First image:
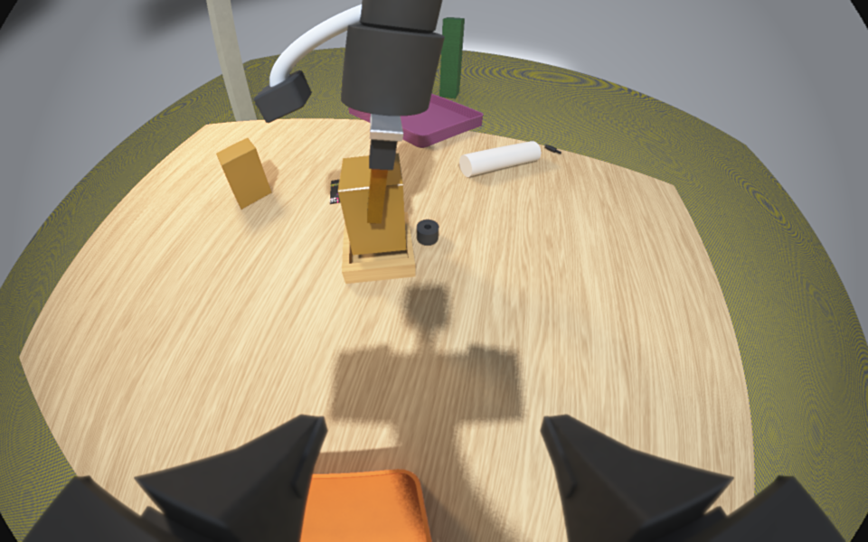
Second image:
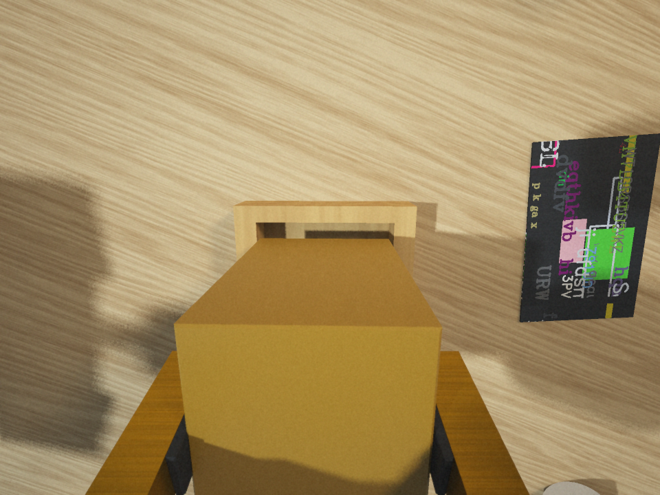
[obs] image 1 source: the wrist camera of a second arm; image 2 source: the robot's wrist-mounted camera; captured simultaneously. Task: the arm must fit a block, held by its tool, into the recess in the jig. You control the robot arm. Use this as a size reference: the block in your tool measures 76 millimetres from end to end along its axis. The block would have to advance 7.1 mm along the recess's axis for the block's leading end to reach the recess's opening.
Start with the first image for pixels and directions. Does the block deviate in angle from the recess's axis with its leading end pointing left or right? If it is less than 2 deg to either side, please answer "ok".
ok

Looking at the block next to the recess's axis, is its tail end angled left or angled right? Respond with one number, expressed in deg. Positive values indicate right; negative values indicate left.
0

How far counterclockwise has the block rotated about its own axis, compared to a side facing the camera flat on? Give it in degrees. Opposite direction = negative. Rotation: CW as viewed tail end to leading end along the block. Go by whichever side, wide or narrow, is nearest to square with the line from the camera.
-4

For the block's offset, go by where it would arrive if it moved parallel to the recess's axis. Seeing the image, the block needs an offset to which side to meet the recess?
The left

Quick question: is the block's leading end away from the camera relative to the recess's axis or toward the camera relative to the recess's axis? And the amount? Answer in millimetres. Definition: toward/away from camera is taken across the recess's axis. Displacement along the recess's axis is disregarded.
0.0 mm

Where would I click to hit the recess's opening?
[377, 239]

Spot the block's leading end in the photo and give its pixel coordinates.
[378, 234]

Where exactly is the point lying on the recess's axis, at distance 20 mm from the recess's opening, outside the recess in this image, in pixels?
[375, 224]

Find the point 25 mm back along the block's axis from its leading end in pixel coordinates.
[376, 215]

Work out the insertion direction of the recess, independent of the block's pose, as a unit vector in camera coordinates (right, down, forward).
[-0.03, 0.62, 0.78]

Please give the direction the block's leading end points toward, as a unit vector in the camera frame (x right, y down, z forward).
[-0.03, 0.62, 0.78]

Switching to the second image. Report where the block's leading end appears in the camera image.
[324, 298]

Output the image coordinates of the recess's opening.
[325, 288]

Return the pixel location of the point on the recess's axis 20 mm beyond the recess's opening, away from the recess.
[322, 306]

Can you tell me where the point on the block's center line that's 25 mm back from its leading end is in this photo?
[321, 325]

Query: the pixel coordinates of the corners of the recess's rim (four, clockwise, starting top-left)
[255, 222], [394, 223], [388, 348], [262, 346]

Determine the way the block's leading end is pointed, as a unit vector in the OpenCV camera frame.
[0.03, -0.24, 0.97]

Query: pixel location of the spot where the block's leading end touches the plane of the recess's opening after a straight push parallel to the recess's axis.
[325, 291]

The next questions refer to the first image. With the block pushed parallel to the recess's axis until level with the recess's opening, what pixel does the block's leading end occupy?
[379, 238]

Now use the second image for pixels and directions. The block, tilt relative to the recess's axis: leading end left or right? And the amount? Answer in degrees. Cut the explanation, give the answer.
0 deg
